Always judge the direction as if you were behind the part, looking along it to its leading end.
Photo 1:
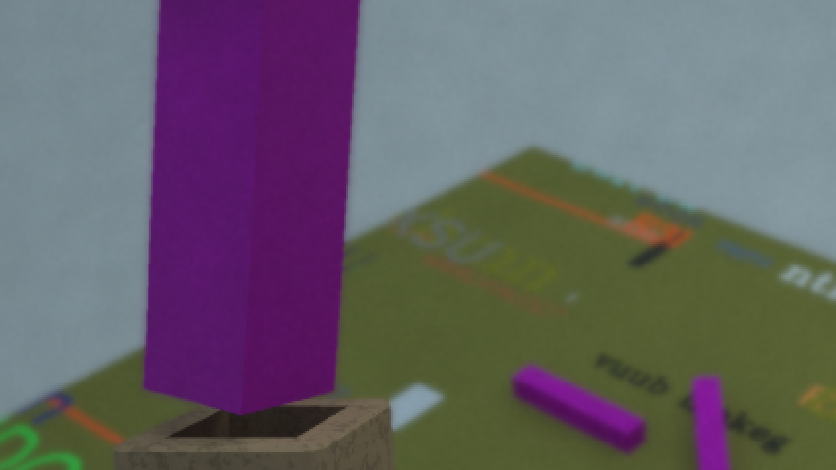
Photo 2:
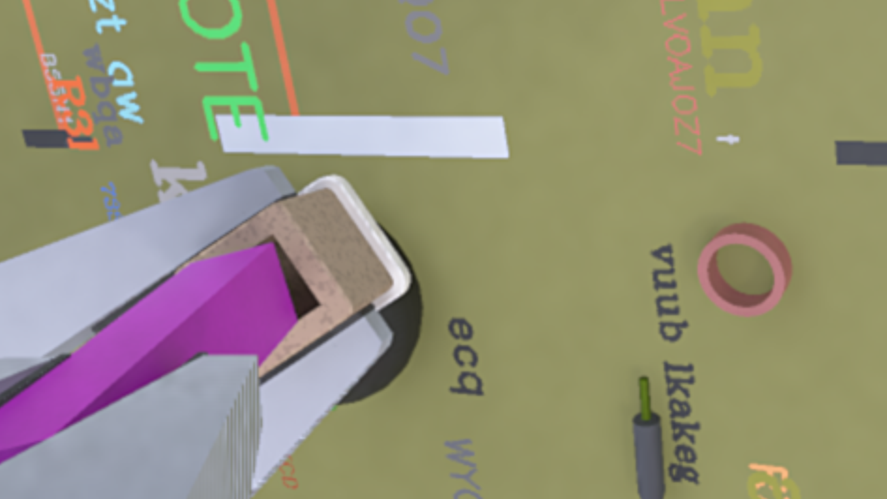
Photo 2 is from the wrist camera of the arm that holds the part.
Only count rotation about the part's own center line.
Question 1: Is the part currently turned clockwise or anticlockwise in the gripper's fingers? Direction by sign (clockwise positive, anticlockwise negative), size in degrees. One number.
-13

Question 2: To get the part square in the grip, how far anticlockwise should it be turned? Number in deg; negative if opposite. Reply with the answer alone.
-13
